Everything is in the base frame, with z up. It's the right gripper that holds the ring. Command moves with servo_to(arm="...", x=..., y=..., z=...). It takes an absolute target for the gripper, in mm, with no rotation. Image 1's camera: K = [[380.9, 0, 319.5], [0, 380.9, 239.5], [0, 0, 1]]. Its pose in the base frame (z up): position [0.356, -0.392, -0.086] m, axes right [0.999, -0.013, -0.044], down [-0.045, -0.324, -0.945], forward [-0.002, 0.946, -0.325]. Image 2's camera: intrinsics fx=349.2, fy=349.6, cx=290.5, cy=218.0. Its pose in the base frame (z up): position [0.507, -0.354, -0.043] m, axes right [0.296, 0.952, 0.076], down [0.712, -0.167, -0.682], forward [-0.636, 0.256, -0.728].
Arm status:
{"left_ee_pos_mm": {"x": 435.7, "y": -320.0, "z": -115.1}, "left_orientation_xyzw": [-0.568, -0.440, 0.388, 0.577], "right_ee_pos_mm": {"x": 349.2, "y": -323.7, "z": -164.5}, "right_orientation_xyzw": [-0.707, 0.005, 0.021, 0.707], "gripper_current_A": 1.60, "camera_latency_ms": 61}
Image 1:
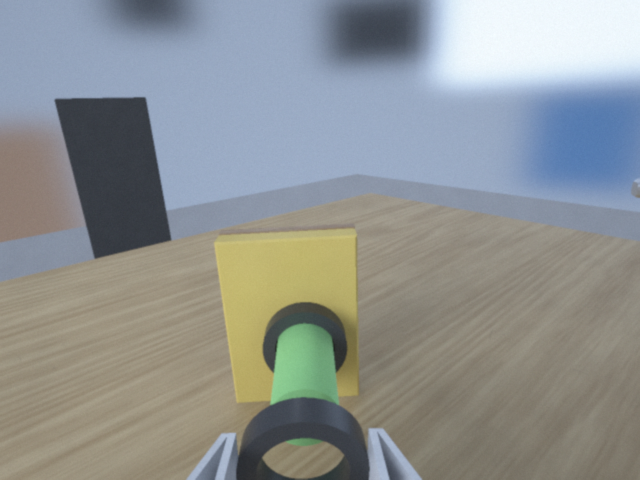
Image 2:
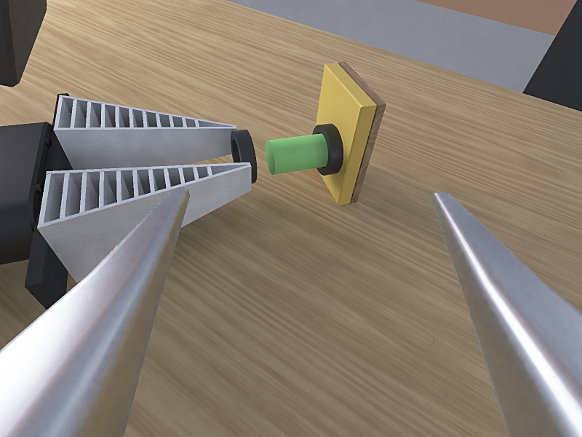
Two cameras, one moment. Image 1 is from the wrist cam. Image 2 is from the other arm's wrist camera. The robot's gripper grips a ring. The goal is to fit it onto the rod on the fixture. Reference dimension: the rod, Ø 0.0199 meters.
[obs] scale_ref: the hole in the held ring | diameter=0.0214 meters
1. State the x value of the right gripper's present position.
349.2 mm

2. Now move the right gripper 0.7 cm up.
servo_to(arm="right", x=349.2, y=-323.7, z=-157.5)

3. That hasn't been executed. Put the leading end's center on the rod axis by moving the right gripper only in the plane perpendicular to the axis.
servo_to(arm="right", x=349.4, y=-323.7, z=-167.2)
